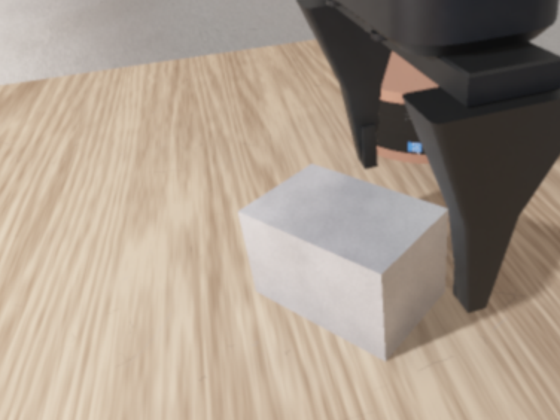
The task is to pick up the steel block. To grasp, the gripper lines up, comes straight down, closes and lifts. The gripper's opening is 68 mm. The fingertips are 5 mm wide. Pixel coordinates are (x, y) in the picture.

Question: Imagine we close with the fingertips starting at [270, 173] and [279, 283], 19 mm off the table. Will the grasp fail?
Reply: Yes.
